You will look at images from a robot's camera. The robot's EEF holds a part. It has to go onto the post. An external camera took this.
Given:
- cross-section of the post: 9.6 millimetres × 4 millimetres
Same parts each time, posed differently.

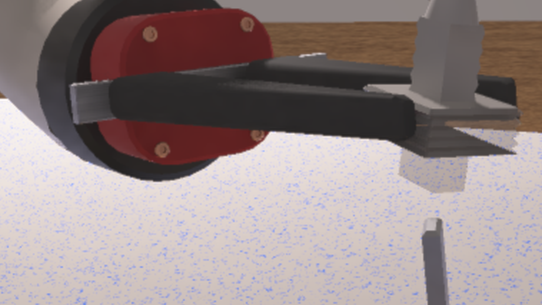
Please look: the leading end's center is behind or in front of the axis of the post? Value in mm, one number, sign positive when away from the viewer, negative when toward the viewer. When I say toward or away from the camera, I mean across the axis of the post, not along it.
2.1
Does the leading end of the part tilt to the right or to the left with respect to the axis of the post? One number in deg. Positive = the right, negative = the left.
-12
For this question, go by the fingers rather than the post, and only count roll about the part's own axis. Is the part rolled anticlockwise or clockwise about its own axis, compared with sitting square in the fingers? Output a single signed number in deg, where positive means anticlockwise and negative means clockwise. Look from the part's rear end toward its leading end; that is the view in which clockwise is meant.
-3
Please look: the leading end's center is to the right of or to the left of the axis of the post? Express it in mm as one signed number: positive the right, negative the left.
0.5
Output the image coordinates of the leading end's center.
(430, 183)
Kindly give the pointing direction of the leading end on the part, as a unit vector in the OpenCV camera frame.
[-0.10, 0.98, 0.18]

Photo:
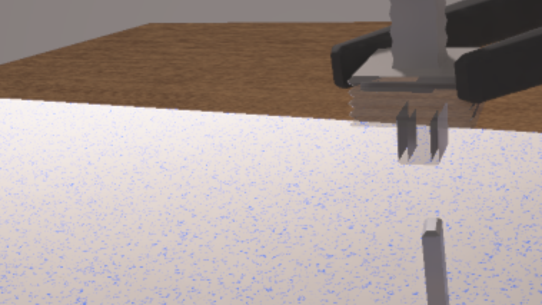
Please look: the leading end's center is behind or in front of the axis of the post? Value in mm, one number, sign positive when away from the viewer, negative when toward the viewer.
-7.8
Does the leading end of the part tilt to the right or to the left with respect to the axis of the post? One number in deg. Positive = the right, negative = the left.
-3
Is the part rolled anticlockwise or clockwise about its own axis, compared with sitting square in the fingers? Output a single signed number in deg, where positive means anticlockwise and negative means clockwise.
32
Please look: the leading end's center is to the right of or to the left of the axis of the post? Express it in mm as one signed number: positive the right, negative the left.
-0.3
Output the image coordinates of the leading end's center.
(424, 154)
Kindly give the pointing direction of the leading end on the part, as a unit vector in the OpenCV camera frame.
[0.07, 0.97, 0.25]

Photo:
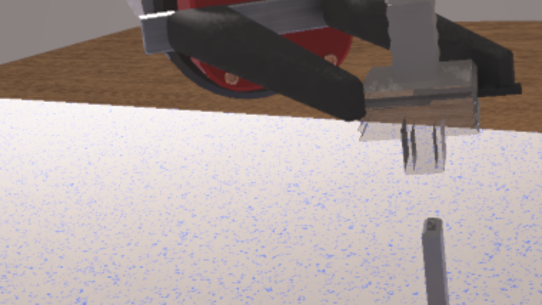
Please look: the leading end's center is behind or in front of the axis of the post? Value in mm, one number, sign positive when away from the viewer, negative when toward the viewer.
0.0
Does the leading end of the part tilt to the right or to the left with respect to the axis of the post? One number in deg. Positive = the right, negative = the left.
0
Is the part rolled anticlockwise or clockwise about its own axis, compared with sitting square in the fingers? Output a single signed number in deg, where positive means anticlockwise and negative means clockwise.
-27
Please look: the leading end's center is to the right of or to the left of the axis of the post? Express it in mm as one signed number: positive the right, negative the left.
0.0
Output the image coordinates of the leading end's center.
(426, 164)
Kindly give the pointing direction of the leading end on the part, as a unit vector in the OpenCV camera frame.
[0.12, 0.97, 0.22]

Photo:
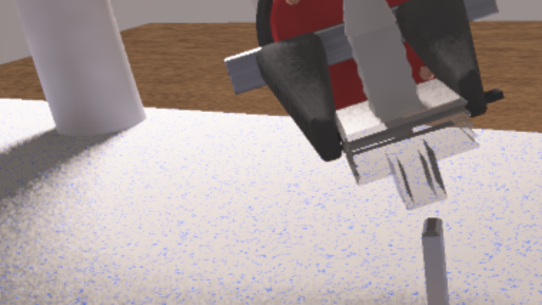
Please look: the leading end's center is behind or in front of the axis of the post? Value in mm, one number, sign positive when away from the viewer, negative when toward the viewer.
-13.3
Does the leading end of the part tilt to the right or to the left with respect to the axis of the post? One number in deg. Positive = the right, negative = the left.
11
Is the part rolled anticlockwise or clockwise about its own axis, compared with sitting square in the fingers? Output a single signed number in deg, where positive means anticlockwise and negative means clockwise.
3
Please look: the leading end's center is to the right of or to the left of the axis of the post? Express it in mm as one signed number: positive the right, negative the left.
-1.4
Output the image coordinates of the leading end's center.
(422, 195)
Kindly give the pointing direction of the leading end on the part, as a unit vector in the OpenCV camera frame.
[0.30, 0.94, 0.17]

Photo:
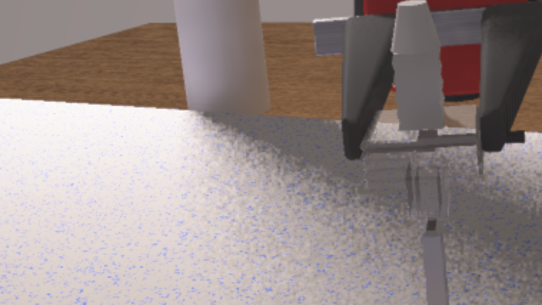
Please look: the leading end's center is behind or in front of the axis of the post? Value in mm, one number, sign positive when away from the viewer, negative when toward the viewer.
0.0
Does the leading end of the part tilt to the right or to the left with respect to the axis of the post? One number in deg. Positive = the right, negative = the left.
0
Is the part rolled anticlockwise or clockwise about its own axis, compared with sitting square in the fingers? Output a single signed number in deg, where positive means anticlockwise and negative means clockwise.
0
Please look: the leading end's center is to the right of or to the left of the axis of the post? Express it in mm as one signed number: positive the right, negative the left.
0.0
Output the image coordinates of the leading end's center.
(430, 208)
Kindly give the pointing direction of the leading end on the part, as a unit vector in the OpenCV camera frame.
[0.11, 0.97, 0.22]

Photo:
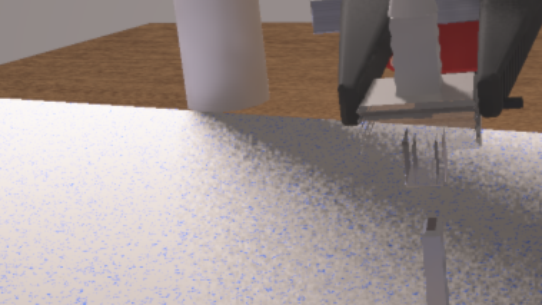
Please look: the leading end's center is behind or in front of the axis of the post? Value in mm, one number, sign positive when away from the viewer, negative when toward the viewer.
0.0
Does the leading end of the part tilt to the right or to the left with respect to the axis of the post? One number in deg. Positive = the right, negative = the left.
0
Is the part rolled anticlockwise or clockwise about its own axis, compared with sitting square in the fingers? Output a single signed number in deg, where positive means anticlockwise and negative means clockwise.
0
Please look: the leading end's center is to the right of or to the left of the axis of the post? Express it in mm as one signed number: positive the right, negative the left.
0.0
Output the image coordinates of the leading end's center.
(427, 176)
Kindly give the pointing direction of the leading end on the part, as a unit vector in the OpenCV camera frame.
[0.11, 0.97, 0.22]

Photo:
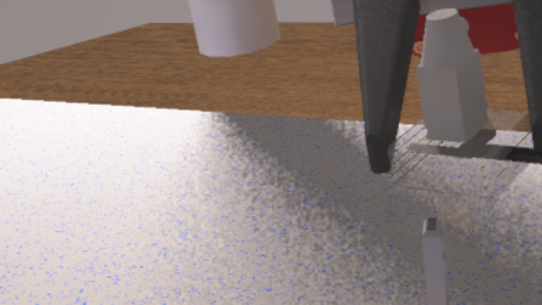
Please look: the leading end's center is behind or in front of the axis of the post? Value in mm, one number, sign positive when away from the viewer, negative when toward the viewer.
2.1
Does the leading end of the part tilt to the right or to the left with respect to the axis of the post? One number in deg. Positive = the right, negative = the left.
3
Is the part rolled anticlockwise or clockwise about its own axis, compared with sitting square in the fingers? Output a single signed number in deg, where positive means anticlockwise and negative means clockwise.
-26
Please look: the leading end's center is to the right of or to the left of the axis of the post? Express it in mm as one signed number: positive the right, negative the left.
8.4
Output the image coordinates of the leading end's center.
(469, 211)
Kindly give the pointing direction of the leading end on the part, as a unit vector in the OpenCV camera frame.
[0.18, 0.93, 0.32]

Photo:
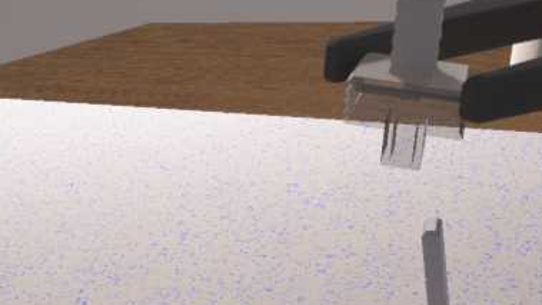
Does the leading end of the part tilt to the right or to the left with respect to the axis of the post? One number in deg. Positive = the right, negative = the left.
-12
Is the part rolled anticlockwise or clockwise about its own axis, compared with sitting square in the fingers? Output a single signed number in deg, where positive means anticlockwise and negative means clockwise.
28
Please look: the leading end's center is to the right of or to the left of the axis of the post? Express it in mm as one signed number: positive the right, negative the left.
-5.0
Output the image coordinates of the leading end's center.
(402, 158)
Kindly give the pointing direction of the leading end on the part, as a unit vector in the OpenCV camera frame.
[-0.09, 0.96, 0.25]
